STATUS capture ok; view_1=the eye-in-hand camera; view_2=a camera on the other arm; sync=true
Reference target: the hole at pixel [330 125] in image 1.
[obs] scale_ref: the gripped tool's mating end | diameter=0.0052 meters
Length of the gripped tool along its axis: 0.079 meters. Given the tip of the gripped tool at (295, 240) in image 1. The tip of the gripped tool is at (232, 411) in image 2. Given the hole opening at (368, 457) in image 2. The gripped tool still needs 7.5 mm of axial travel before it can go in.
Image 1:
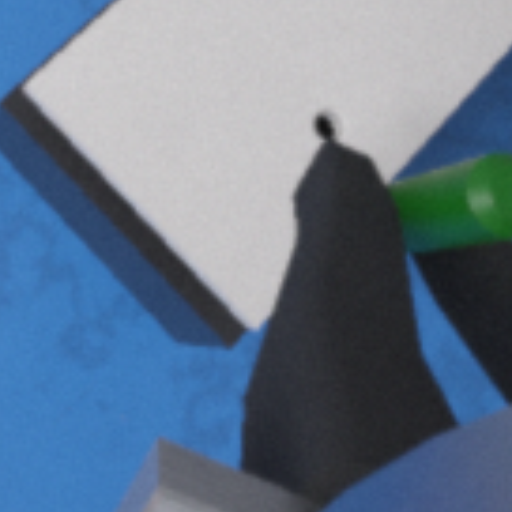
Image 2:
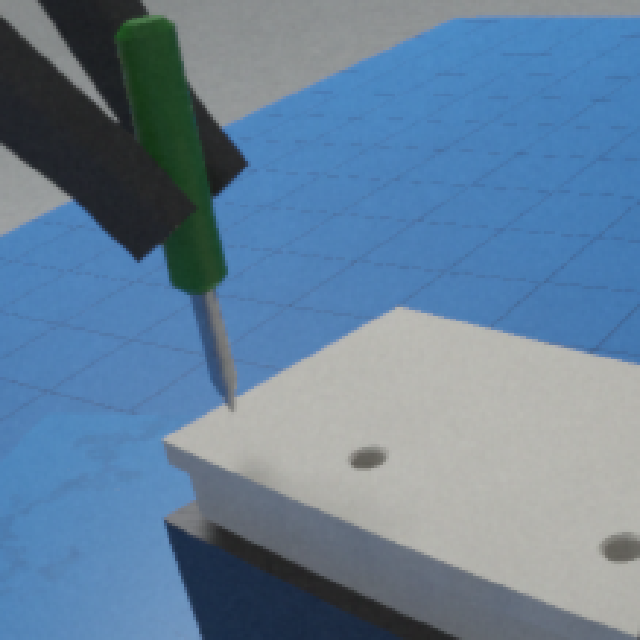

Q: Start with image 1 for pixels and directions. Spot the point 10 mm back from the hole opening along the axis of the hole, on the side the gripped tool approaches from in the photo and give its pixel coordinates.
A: (348, 116)
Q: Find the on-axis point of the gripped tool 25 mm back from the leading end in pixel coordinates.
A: (344, 229)
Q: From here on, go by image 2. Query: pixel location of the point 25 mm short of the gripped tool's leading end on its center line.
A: (204, 297)
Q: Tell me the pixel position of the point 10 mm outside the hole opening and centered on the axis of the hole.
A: (358, 412)
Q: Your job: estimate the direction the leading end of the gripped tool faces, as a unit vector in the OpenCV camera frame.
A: [0.13, 0.94, 0.31]
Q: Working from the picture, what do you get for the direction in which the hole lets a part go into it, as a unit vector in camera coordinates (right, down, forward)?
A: [0.13, 0.94, 0.31]
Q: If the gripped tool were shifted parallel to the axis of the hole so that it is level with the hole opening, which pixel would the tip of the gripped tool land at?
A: (241, 444)
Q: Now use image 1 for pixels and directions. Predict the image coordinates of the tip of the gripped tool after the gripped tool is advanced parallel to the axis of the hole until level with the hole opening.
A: (283, 242)
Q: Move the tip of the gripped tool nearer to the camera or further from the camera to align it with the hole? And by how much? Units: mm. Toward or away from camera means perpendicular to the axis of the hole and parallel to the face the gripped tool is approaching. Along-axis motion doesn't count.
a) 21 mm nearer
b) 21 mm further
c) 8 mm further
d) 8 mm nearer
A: b
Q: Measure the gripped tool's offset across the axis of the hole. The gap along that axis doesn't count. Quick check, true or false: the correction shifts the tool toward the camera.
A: False
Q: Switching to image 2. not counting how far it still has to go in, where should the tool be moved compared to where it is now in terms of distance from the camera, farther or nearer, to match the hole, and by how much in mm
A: nearer, 17 mm
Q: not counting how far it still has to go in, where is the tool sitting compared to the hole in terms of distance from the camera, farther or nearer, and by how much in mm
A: farther, 17 mm
